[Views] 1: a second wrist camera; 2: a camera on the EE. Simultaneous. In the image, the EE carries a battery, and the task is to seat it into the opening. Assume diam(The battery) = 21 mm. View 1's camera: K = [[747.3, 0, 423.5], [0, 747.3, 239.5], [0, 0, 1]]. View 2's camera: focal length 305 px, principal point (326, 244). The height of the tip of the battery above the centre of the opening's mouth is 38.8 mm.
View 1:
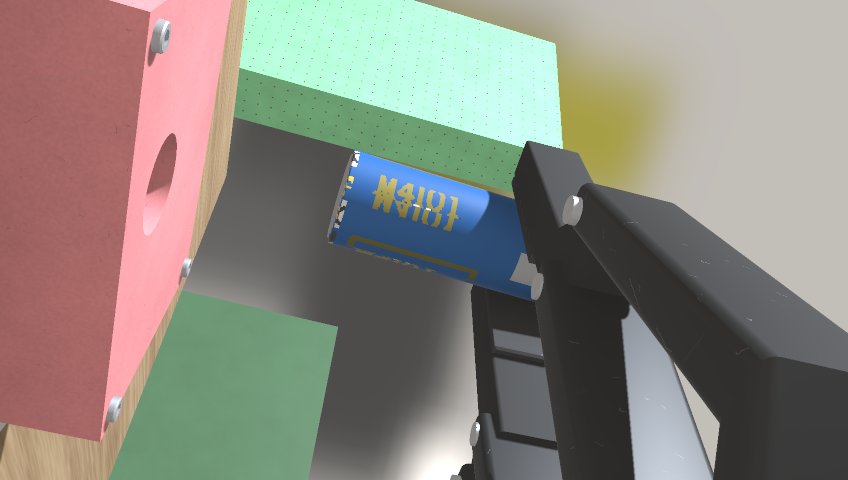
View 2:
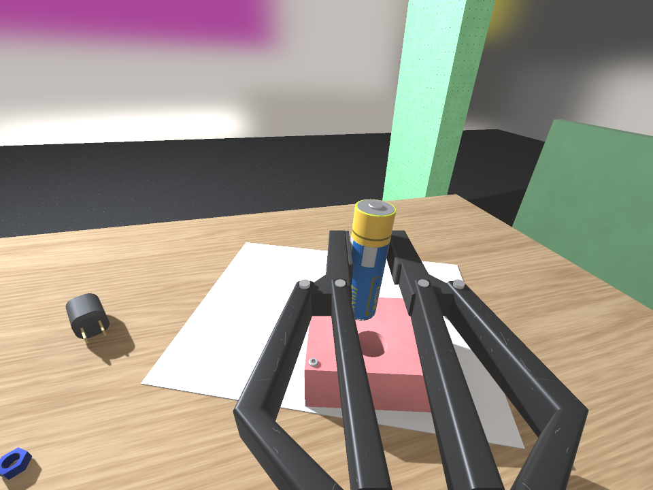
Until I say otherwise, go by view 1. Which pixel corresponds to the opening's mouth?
(160, 184)
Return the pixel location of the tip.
(339, 195)
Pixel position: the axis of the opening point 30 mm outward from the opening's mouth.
(292, 217)
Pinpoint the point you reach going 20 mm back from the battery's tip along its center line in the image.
(426, 221)
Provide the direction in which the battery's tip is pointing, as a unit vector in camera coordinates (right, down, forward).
[-0.95, -0.28, -0.17]
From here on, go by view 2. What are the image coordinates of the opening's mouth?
(370, 343)
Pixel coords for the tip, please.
(358, 308)
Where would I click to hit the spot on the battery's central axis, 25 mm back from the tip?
(364, 277)
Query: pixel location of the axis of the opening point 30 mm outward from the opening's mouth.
(375, 312)
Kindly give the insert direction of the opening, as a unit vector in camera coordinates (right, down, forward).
[-0.03, 0.85, 0.52]
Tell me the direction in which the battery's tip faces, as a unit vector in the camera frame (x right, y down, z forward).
[-0.07, 0.85, 0.52]
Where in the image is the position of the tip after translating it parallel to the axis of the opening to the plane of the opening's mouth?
(354, 350)
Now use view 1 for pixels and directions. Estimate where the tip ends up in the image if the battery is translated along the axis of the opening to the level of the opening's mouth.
(157, 148)
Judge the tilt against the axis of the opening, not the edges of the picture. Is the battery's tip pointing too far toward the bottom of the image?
No
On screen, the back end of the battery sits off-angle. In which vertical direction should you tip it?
Up
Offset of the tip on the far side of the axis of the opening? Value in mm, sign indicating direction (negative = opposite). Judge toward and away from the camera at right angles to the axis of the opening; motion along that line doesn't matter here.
-11.6
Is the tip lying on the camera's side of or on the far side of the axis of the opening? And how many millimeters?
11.6 mm to the camera's side
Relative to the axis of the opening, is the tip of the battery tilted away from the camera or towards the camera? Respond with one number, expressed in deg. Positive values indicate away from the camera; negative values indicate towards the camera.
-1
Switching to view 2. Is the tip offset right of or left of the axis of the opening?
Left
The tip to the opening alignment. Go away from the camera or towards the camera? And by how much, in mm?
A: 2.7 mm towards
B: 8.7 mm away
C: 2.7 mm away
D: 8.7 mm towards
B
